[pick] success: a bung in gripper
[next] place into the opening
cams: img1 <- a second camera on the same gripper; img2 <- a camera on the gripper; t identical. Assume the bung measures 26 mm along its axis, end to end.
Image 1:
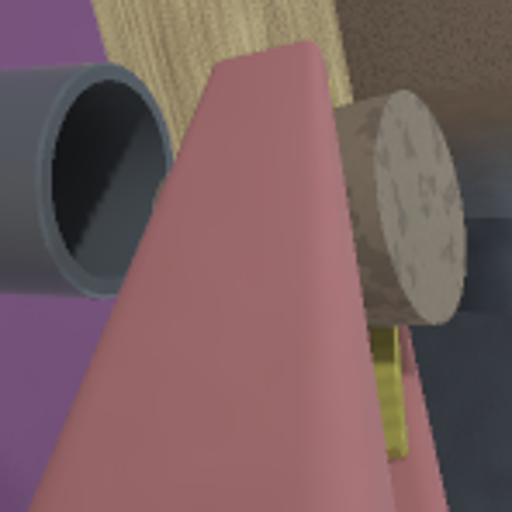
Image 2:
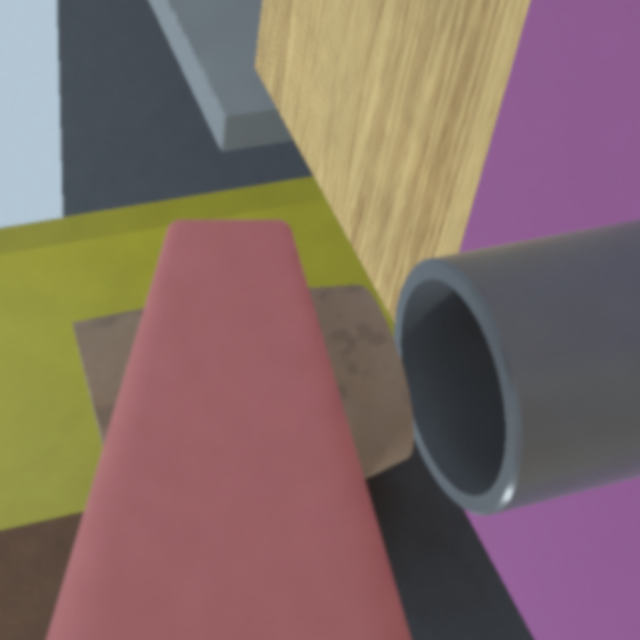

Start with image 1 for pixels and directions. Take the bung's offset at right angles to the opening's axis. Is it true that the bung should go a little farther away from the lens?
No
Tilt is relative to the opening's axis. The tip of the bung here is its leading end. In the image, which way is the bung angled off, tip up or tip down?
Tip down
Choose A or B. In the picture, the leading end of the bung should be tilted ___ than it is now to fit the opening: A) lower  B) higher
B
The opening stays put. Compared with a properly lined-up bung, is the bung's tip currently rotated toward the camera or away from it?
The tip is rotated 1.8° away from the camera.
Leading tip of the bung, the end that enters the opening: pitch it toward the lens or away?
Toward the lens
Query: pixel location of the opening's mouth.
(113, 179)
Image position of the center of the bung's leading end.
(195, 240)
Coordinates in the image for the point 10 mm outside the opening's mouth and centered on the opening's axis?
(194, 178)
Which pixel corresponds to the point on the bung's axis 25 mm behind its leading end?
(418, 206)
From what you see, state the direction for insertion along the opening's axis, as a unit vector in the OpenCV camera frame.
[-0.91, 0.04, 0.42]
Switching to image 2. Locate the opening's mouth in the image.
(449, 387)
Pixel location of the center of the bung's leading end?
(380, 371)
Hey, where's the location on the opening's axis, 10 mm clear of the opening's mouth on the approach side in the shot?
(353, 407)
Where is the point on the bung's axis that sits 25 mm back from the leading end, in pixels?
(109, 443)
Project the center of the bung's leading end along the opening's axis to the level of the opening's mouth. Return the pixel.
(469, 352)
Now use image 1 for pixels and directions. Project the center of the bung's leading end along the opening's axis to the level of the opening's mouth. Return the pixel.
(123, 239)
